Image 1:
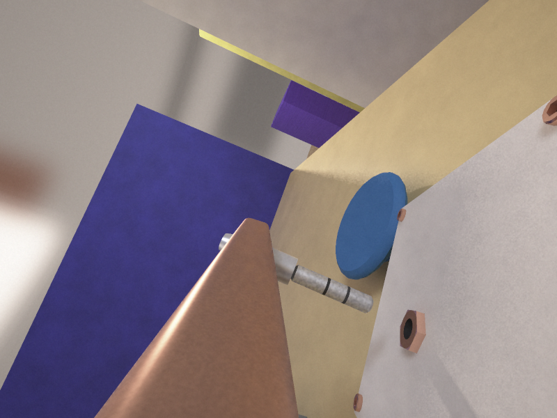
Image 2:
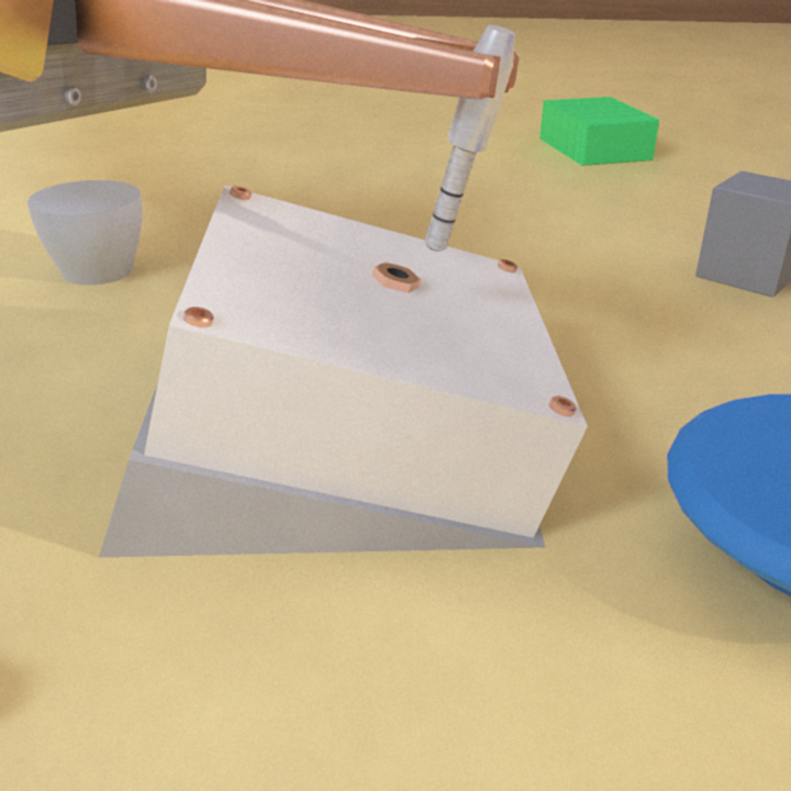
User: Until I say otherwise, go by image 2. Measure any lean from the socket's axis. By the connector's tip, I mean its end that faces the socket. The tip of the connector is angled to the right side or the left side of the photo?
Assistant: It is angled to the right side.

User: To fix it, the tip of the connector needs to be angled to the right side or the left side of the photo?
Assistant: It needs to be angled to the left side.

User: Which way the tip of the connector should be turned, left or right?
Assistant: It should be turned to the left.

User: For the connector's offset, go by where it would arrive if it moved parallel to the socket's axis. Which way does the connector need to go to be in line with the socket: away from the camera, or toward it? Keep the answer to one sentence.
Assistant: It needs to go away from the camera.

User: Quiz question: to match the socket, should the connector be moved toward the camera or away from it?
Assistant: Away from it

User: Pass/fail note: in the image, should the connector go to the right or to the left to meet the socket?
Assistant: To the left

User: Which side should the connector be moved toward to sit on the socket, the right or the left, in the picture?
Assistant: left

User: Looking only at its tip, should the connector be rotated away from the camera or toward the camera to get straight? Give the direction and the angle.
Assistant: Toward the camera, 5°
